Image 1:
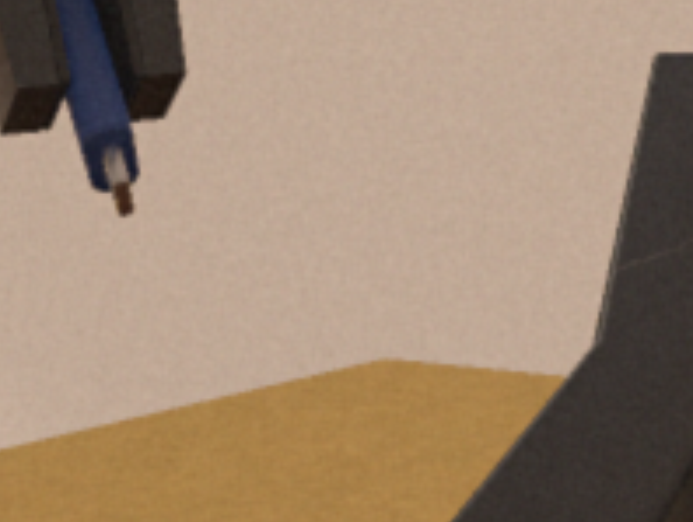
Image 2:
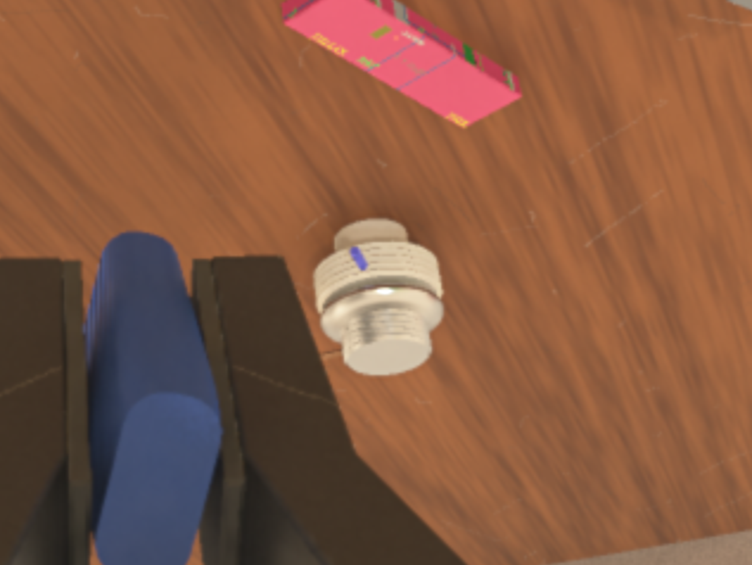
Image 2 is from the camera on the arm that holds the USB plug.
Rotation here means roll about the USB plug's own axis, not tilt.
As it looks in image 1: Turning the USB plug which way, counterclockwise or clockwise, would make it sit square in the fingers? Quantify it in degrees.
13 degrees clockwise
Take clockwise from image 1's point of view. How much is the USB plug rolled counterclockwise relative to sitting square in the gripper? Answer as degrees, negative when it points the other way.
+13
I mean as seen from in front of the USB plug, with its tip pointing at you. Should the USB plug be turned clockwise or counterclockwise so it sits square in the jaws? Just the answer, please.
Clockwise
